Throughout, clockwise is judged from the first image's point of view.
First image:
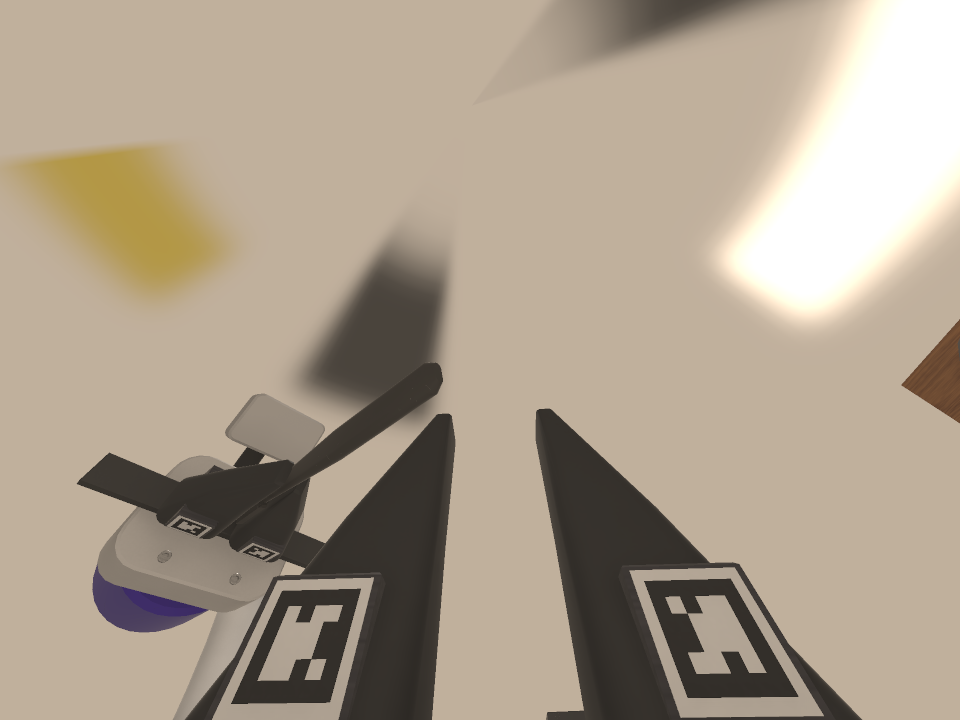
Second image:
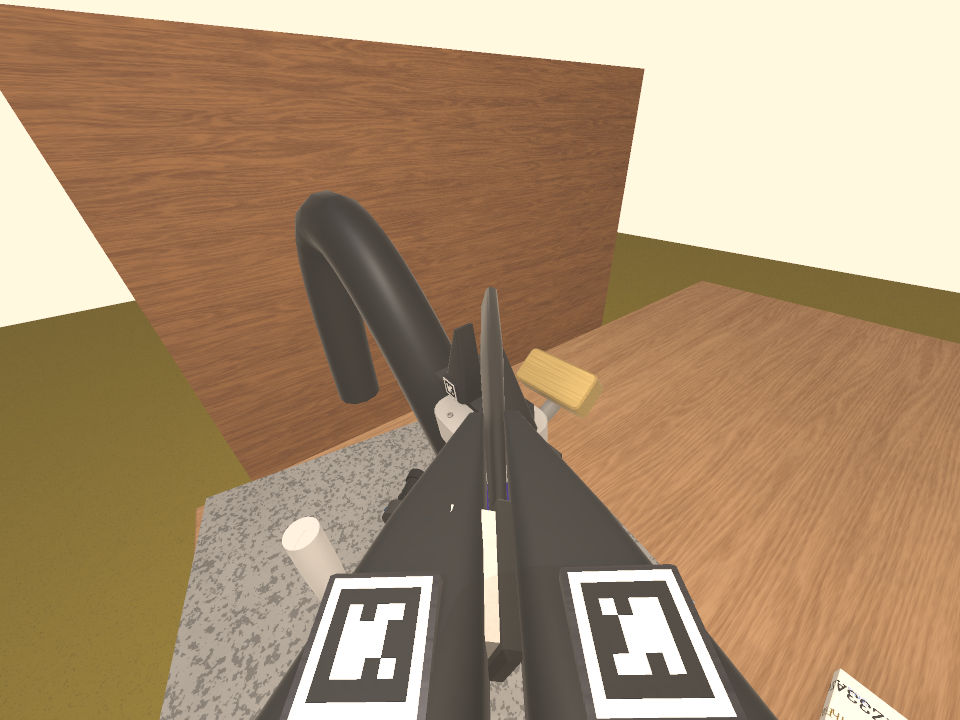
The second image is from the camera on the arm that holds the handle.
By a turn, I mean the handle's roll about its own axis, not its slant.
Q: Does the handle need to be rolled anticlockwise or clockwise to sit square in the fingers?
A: clockwise
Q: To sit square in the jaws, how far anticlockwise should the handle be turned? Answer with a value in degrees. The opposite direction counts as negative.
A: -18
